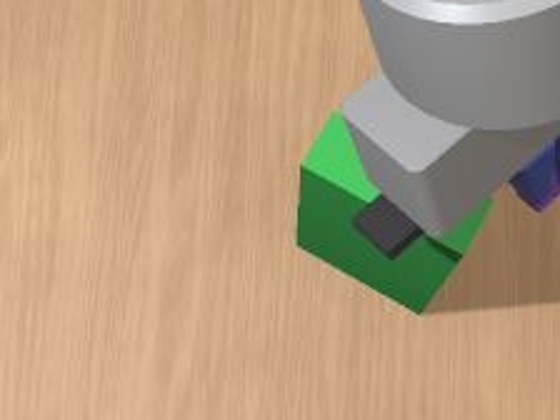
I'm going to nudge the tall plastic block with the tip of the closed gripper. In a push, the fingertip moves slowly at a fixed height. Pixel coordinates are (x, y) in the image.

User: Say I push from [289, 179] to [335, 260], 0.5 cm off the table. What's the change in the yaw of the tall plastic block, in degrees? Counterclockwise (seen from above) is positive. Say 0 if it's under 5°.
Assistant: 12
